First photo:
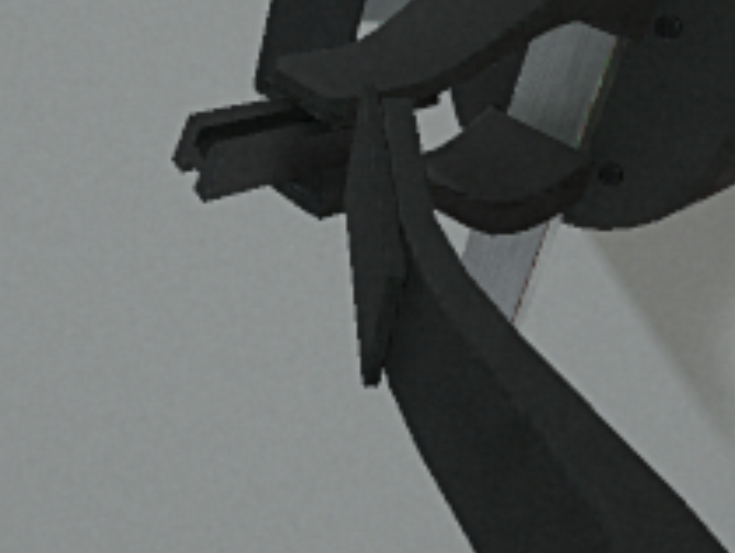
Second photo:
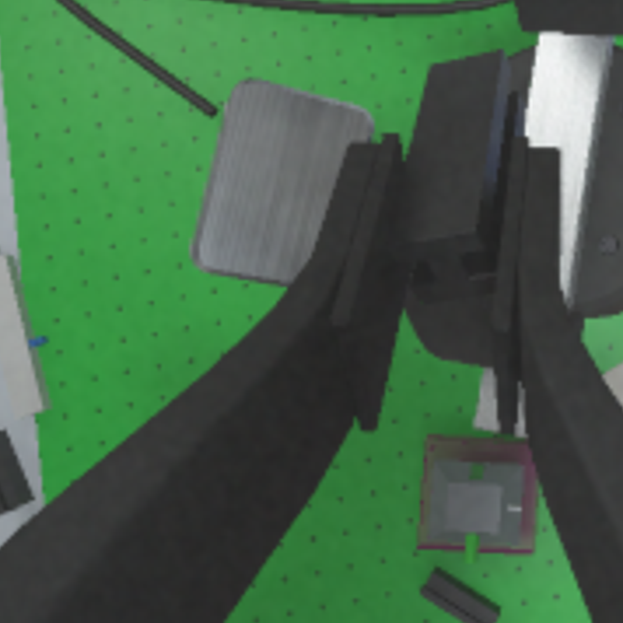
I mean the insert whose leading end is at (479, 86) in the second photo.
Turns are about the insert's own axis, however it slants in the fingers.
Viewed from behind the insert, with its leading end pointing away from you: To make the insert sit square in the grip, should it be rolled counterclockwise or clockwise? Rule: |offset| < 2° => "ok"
Clockwise
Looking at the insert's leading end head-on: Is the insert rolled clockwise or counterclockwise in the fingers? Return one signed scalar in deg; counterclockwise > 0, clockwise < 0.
-17
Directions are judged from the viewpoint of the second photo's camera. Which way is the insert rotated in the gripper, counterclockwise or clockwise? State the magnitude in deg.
17° counterclockwise
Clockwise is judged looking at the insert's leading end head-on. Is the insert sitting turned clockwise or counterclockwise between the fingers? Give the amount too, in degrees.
17° clockwise
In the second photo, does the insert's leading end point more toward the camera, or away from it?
Away
